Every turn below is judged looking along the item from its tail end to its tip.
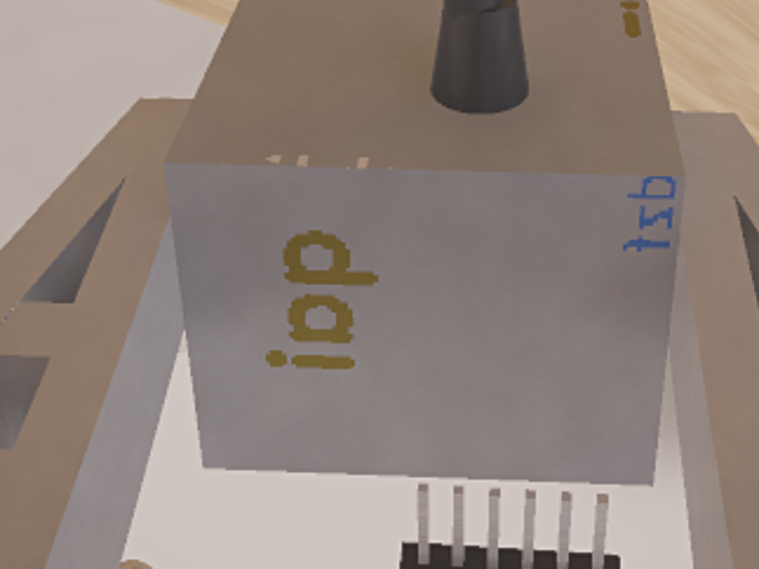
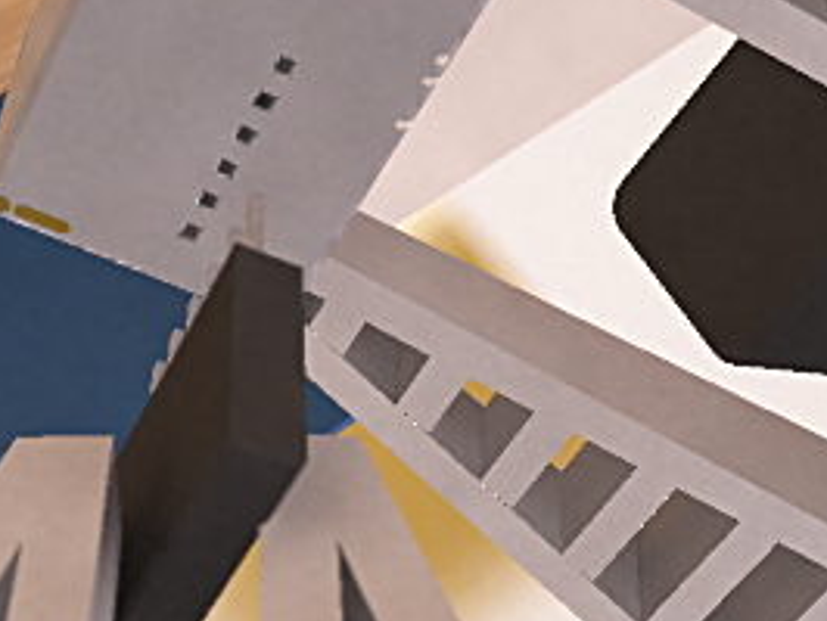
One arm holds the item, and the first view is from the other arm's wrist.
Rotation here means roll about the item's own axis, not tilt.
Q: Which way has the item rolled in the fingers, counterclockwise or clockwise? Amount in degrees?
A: 25.6° clockwise
